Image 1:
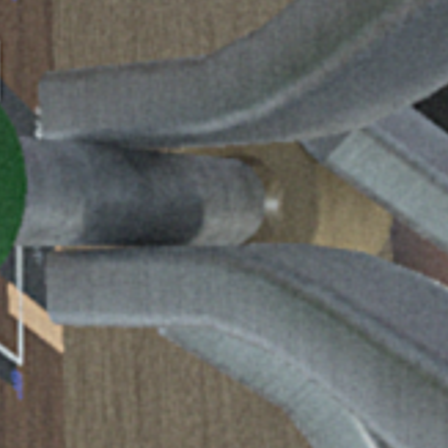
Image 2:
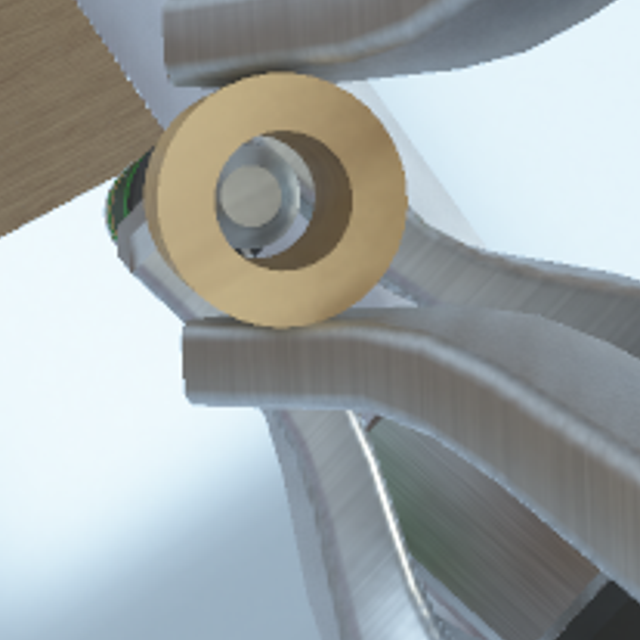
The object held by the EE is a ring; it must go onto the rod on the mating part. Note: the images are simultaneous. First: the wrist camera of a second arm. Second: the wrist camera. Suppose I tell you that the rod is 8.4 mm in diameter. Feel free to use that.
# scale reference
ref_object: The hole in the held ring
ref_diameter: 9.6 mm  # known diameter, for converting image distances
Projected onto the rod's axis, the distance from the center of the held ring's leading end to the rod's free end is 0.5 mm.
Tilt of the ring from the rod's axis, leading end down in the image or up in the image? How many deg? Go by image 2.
2.0° up
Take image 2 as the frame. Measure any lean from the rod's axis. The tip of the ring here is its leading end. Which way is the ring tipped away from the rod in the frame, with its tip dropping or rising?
rising
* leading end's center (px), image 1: (239, 204)
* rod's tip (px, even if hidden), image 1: (235, 202)
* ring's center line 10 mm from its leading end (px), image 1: (287, 204)
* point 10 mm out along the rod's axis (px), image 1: (281, 205)
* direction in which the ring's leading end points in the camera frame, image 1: [-0.52, 0.07, -0.85]
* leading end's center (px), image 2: (254, 197)
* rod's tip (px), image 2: (251, 196)
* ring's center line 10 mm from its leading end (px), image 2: (271, 199)
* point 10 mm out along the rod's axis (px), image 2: (267, 193)
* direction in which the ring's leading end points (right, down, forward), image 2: [-0.17, -0.09, 0.98]
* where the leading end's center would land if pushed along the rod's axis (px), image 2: (253, 197)
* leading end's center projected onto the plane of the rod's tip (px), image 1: (236, 203)
